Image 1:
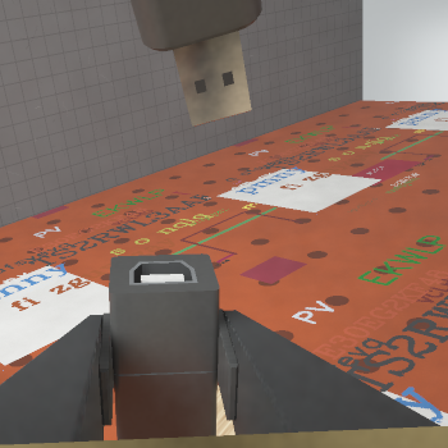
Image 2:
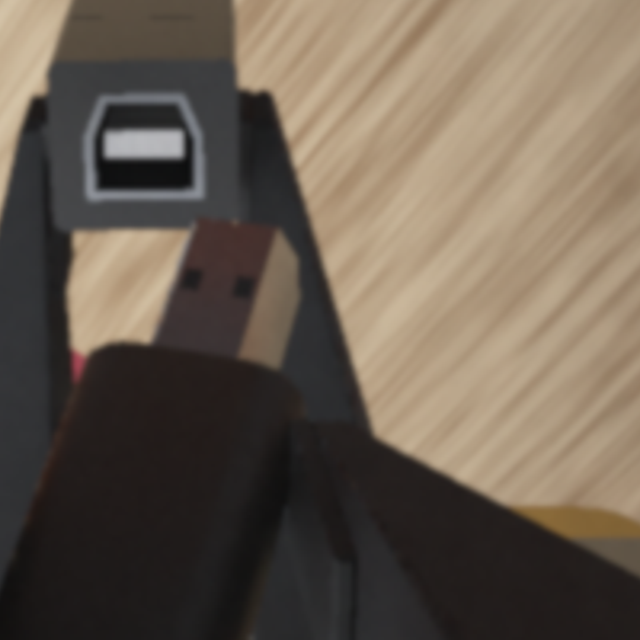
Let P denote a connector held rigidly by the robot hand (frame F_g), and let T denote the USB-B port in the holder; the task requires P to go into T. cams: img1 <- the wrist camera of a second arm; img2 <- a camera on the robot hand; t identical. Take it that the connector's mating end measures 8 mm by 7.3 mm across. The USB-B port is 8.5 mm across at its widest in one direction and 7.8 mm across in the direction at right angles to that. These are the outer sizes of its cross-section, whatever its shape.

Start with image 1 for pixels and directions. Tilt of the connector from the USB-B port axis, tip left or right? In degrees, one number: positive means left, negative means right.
-12
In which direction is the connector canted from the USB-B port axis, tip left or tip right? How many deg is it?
12 degrees right
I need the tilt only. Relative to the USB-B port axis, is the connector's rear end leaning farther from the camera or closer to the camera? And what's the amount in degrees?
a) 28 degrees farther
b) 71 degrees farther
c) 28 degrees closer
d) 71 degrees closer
c
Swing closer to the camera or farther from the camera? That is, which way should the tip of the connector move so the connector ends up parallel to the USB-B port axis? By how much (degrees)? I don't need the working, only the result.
28 degrees closer
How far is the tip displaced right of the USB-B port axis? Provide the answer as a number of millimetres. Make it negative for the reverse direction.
7.8
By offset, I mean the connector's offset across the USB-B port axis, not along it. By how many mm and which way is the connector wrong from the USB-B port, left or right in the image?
7.8 mm right
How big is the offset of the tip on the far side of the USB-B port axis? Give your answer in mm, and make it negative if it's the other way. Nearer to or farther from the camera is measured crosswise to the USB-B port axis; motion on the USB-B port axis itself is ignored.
1.2
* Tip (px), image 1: (217, 103)
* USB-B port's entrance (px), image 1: (162, 272)
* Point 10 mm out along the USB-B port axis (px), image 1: (161, 207)
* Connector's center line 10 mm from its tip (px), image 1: (203, 36)
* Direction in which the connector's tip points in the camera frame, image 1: [0.24, 0.59, 0.77]
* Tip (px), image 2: (241, 254)
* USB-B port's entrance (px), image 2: (143, 147)
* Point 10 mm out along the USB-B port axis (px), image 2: (137, 190)
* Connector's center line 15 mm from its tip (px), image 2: (185, 429)
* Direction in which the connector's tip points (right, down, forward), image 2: [0.28, -0.78, 0.56]
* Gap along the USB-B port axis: 24.0 mm
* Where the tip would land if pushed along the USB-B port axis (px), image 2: (238, 139)
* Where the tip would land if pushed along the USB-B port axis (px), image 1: (214, 269)
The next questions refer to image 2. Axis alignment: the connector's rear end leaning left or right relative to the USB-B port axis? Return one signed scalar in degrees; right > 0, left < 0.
-13
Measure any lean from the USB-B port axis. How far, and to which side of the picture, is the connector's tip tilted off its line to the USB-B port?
13° to the right
